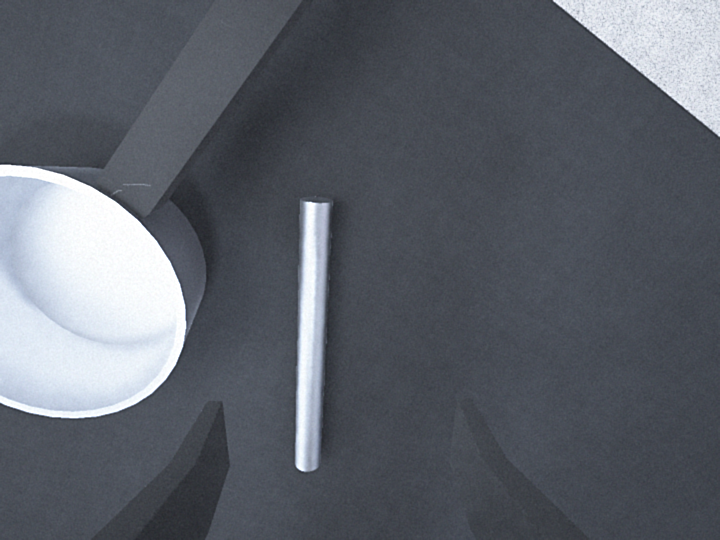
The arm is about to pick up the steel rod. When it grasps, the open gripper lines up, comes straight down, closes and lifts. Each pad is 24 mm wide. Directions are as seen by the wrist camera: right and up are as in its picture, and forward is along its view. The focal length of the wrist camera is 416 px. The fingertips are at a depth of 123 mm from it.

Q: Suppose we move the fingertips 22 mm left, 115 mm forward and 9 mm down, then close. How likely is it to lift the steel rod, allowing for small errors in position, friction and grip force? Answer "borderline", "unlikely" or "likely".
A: borderline

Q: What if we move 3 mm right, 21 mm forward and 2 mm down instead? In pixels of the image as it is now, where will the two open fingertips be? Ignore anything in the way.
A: [254, 415] and [447, 413]

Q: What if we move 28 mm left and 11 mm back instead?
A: [107, 450] and [358, 446]

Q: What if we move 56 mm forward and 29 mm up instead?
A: [268, 315] and [424, 315]
